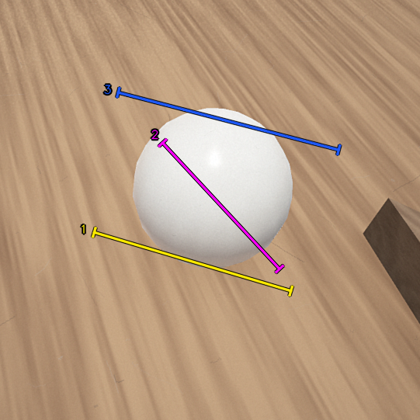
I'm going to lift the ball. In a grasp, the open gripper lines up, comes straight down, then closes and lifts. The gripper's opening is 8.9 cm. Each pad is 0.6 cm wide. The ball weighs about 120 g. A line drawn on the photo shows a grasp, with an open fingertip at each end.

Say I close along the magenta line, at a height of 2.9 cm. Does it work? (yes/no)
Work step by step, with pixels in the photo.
Open fingertips: (162, 142) and (279, 268)
Way in: clear.
The fingers overlap it by 4.3 cm from their tips.
Width at the pads: 7.1 cm
Once gripped, the pads press on it head-on.
Weight: about 120 g
Center of mass: (211, 189), 0.2 cm horizontally from the middle of where it's gripped
The pads can hold that.
Answer: yes
